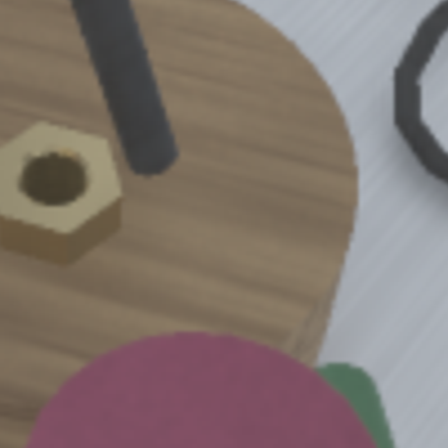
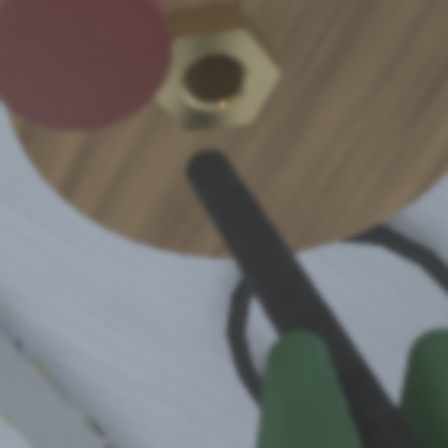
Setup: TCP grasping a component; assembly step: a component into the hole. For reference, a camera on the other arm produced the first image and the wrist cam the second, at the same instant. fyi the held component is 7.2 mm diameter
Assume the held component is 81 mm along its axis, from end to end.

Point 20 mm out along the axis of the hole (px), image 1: (54, 79)
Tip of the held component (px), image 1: (152, 156)
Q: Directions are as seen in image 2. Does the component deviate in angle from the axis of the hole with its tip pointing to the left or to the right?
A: Left
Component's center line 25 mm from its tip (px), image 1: (106, 19)
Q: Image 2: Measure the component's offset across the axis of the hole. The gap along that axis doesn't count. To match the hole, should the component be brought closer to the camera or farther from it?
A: Closer
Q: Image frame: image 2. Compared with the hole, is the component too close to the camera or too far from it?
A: Too far
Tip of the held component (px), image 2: (208, 170)
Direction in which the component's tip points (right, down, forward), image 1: [0.26, 0.70, 0.67]
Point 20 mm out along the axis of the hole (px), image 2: (233, 169)
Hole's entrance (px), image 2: (215, 82)
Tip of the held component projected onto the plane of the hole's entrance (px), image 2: (204, 152)
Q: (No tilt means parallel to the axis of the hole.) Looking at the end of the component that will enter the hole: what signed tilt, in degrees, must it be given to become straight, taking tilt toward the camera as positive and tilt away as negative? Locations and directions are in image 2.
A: 14°
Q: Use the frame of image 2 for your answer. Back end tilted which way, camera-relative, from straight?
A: Toward the camera.
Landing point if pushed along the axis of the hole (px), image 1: (151, 175)
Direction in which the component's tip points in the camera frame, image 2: [-0.14, -0.40, 0.91]
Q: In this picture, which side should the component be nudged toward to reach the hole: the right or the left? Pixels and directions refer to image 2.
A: It should be nudged toward the right.
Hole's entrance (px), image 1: (53, 176)
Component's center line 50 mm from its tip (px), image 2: (319, 346)
